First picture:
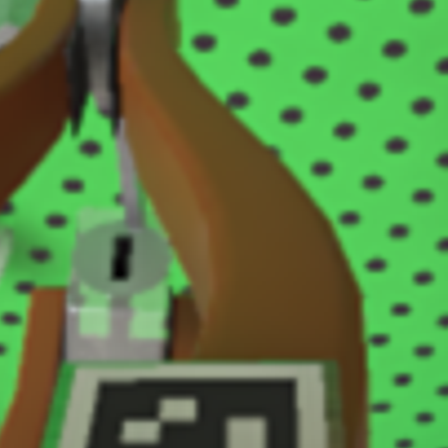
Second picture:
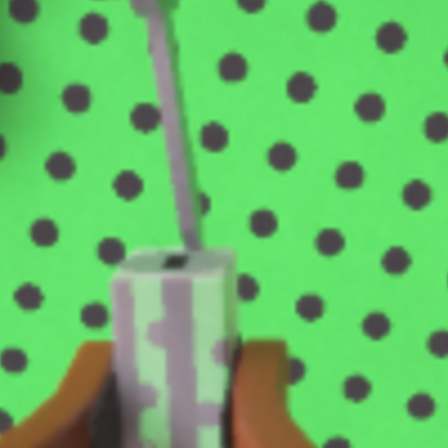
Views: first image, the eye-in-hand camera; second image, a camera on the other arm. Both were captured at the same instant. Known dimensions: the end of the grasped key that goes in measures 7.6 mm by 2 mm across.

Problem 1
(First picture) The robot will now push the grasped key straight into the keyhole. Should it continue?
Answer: No. Tilt the grasped key's back end 6 degrees right, pivoting on its tip. Roll it 2 degrees counterclockwise, as seen from its back end. Shift the grasped key 2.0 mm left and 6.0 mm to the near side. Then guide it straight in.
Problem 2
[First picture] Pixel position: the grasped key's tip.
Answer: (138, 223)
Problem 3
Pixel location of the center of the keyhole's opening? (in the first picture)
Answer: (121, 257)
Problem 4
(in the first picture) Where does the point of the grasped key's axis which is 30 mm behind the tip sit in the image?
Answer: (119, 58)
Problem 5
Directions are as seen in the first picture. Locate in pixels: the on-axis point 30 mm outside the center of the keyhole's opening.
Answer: (127, 90)
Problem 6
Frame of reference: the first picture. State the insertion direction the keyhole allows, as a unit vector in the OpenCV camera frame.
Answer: [-0.07, 0.79, 0.61]
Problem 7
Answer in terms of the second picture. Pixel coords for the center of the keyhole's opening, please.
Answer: (175, 262)
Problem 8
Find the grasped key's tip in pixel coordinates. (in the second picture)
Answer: (195, 249)
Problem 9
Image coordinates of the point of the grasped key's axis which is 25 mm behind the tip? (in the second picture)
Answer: (163, 41)
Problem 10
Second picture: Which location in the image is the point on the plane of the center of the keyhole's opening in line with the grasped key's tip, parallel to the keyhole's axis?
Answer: (195, 251)
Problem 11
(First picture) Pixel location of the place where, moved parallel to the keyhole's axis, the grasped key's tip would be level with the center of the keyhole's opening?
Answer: (137, 224)
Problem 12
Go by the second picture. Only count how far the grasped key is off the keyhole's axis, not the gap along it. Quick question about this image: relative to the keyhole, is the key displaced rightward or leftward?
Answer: It's displaced rightward.
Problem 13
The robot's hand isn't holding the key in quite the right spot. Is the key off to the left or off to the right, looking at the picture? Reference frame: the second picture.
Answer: It's off to the right.
